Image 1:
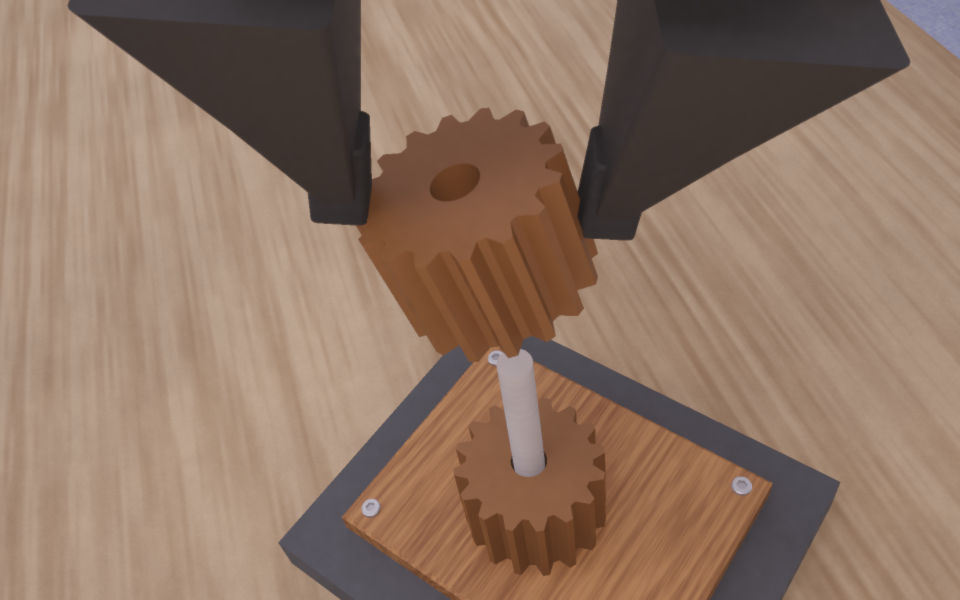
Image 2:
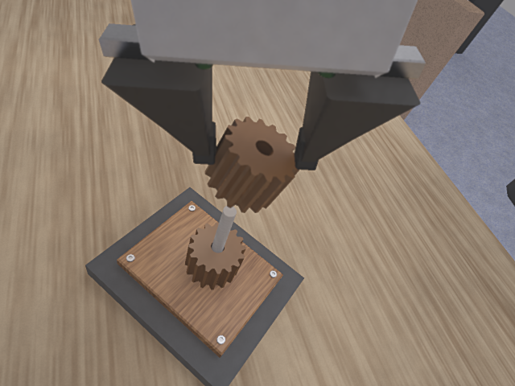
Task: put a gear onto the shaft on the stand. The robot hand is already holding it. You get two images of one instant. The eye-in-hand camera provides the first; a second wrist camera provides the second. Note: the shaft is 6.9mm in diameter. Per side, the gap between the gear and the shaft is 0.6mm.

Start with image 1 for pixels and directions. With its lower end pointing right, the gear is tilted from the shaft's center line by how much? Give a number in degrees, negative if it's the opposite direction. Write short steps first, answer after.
Lower end at [501, 279]
20 mm back along its center line: [461, 196]
If it were straight, that would be at [488, 192]
The difference has a component of 27.1 px left
At about 6.59 px/mm, that's 27.1 / 6.59 = 4.1 mm
Its upper end leans asin(4.1 / 20) = 12° that way, so its lower end points right
Answer: 12

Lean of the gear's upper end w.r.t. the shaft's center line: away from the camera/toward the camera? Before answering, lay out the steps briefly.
If it were straight, the gear would be seen about 42° from end-on
It's seen about 45° from end-on
Its upper end leans 45 - 42 = 3° away from the camera, so its lower end points toward the camera
Answer: away

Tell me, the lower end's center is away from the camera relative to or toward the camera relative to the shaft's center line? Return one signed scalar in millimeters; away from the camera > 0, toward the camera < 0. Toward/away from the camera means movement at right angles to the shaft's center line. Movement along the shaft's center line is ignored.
0.0

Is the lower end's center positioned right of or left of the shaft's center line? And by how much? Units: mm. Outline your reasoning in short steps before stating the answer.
Lower end at [501, 279], shaft at [514, 363]
Gap along the axis ≈ 23.9 mm
Pushed straight on, it lands at [513, 363]
Its miss has a component of 1.2 px left
Scale that way ≈ 5.3 px/mm
Offset = 1.2 / 5.3 = 0.2 mm
Answer: left, 0.2 mm
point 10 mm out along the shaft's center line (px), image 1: [509, 330]
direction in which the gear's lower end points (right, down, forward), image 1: [0.32, 0.62, 0.72]
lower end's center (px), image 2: [240, 181]
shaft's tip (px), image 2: [229, 211]
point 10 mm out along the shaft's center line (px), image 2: [233, 199]
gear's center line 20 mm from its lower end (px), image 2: [261, 152]
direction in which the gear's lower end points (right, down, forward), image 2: [-0.45, 0.55, 0.71]
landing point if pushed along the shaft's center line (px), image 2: [230, 211]
